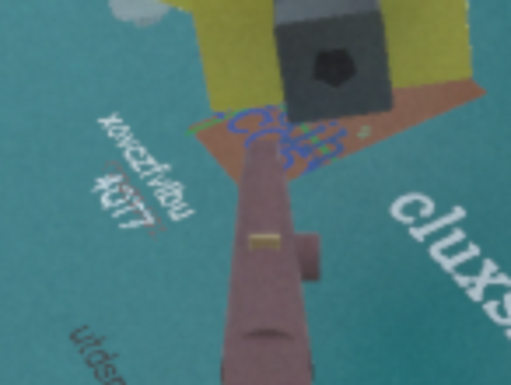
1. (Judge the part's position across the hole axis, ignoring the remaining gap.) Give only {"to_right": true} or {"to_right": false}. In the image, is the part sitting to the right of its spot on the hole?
{"to_right": false}

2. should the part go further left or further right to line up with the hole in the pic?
further right

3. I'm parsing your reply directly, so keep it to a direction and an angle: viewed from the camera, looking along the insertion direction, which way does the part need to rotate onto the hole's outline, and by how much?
counterclockwise 9°

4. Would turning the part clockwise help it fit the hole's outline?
No.

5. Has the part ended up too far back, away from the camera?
Yes

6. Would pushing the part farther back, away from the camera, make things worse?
Yes

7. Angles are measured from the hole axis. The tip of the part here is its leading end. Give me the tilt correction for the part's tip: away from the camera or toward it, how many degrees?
Away from the camera, 10°
